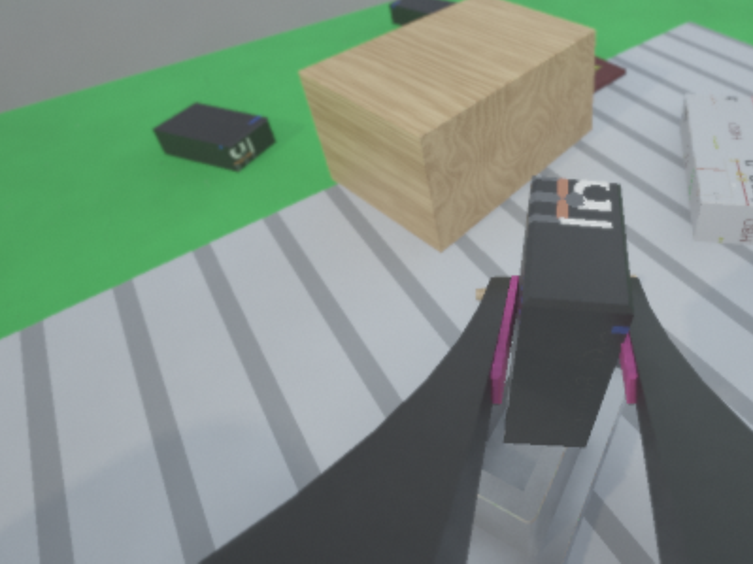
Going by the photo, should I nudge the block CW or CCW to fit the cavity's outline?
Nudge it 25° CW.

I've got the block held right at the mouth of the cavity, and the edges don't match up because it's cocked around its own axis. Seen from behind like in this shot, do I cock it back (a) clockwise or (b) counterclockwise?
a

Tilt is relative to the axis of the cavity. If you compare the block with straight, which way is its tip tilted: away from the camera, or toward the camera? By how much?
Away from the camera, 5 degrees

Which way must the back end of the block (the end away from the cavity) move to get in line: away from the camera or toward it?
Away from the camera

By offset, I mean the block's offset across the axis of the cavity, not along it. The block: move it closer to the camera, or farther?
Farther

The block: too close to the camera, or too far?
Too close

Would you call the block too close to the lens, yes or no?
Yes

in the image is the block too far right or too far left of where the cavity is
too far right

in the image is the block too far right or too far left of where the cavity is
too far right

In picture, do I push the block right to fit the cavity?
No

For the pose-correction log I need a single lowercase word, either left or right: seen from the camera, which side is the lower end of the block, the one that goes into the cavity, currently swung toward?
left

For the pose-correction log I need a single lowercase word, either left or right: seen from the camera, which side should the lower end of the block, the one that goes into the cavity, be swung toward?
right

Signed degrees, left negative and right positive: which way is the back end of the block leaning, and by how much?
+7°
